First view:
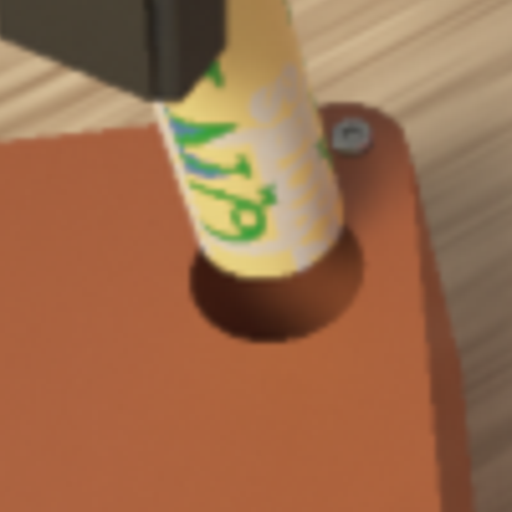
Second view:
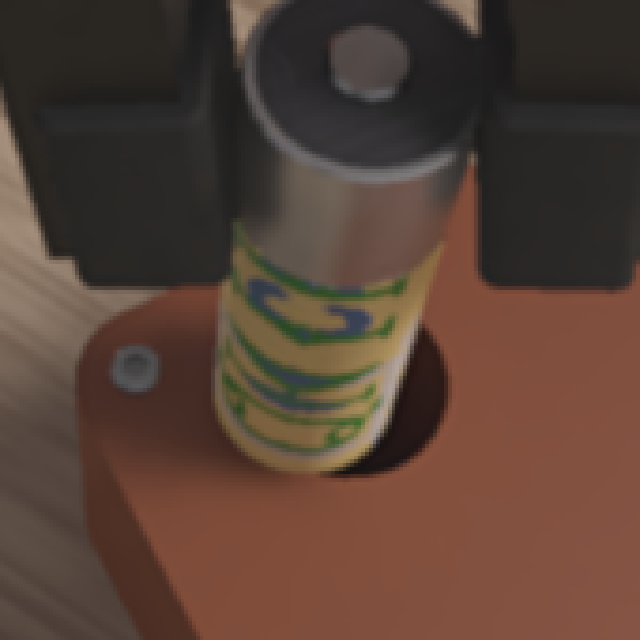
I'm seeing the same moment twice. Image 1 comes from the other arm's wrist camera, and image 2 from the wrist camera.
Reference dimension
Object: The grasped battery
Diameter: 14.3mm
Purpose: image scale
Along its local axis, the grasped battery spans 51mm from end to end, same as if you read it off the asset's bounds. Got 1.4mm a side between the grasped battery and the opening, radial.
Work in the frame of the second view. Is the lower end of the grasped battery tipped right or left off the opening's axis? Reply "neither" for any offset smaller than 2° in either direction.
neither

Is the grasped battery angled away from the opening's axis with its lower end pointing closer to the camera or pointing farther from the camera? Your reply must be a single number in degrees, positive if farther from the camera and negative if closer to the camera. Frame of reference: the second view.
0

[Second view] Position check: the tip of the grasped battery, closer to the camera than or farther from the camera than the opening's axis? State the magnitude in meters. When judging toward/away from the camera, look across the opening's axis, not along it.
closer, 0.0028 m

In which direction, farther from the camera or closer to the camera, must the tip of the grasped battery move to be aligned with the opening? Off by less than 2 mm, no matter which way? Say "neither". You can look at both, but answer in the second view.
farther
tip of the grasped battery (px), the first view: (270, 222)
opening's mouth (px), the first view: (277, 272)
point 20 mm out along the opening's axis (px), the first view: (231, 128)
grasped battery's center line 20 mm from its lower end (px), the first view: (225, 72)
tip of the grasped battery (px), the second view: (302, 392)
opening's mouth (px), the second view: (347, 381)
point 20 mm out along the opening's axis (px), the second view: (376, 279)
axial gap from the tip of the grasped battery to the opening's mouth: 0.0022 m
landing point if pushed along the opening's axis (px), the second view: (300, 402)
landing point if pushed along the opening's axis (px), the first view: (275, 237)
